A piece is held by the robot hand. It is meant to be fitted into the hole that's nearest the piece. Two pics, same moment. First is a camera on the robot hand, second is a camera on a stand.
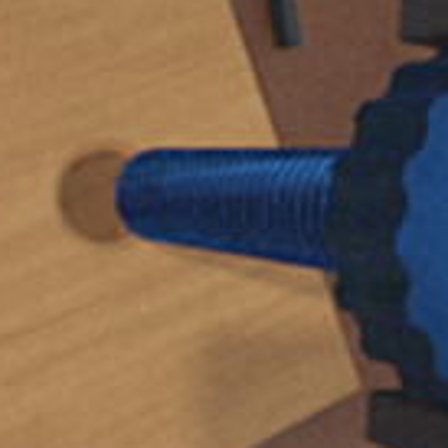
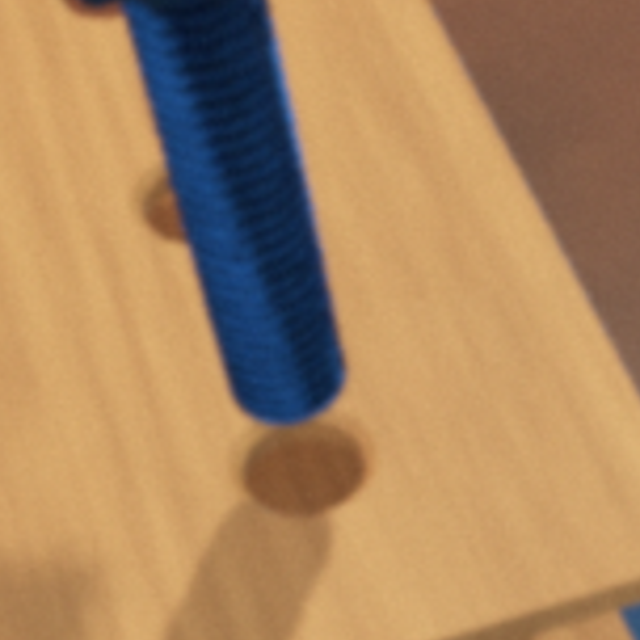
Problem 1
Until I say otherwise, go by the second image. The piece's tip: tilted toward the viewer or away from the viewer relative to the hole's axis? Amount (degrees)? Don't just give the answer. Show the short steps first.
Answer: If it were straight, the piece would be seen about 42° from end-on
It's seen about 40° from end-on
Its back end leans 42 - 40 = 2° toward the viewer, so its tip points away from the viewer
So: 2° away
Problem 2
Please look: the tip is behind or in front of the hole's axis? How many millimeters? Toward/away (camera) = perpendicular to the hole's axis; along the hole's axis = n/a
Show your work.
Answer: The second image: tip at (288, 381), hole at (303, 460)
The first image: tip at (156, 194), hole at (108, 195)
Let g be the gap along the axis, d the offset away from the second image's camera, and s the offset to the right in the second image
s ≈ -0.7 mm
In the second image it looks 13.1 mm out along the axis: 0.65 g + 0.76 d = 13.1
In the first image it looks 9.8 mm out along the axis: 0.32 g - 0.94 d - 0.08 s = 9.8
Solving: g = 23.1 mm, d = -2.5 mm
So: 2.5 mm in front
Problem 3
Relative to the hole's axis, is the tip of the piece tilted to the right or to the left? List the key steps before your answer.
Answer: Tip at (288, 381)
50 mm back along its center line: (236, 168)
If it were straight, that would be at (259, 154)
The difference has a component of 24.6 px to the left
At about 6.9 px/mm, that's 24.6 / 6.9 = 3.6 mm
Its back end leans asin(3.6 / 50) = 4° that way, so its tip points to the right
So: right
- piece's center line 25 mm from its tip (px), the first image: (211, 199)
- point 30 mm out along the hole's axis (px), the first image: (157, 191)
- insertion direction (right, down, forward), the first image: [-0.50, 0.08, 0.86]
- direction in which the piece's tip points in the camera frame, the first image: [-0.55, 0.01, 0.84]
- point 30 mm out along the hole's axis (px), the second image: (288, 341)
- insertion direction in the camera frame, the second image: [-0.01, 0.67, 0.74]
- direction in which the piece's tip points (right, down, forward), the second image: [0.05, 0.63, 0.78]
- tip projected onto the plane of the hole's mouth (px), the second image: (300, 471)
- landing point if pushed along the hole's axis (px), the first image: (118, 197)
